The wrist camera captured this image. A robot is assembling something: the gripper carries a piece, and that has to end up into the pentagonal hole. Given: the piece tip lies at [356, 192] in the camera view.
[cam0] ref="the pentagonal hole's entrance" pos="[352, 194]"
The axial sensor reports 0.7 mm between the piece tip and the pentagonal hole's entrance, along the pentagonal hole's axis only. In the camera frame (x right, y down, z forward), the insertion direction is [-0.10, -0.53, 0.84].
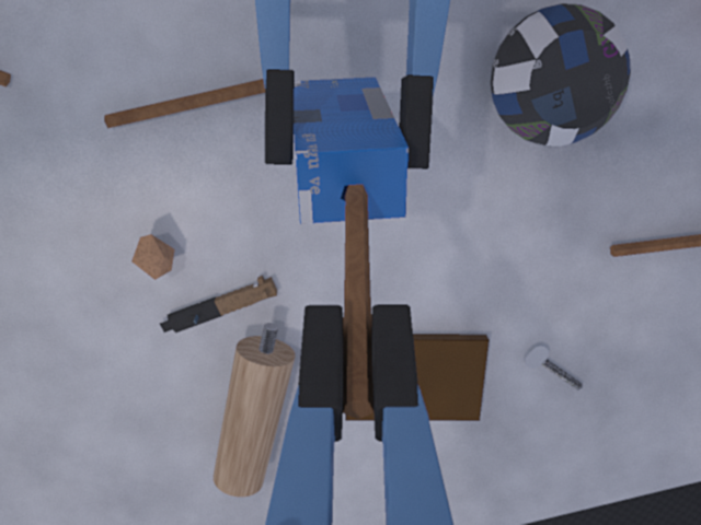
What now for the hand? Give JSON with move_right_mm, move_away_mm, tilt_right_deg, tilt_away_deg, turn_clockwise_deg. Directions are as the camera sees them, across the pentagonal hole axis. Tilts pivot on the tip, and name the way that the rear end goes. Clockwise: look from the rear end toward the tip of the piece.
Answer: {"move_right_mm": -1.4, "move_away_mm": 0.7, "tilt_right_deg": 7, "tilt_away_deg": -7, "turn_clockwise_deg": 3}
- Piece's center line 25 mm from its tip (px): [356, 243]
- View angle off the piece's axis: 34 degrees
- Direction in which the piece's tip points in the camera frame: [0.00, -0.65, 0.76]
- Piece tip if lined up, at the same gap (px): [352, 195]
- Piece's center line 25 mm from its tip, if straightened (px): [366, 232]
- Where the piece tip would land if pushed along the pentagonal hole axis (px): [356, 191]
